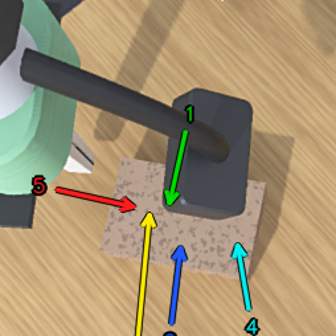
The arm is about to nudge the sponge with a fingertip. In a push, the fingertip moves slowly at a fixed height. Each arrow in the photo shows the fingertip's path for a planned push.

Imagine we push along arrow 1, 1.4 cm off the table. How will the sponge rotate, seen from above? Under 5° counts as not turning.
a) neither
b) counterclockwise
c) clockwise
b
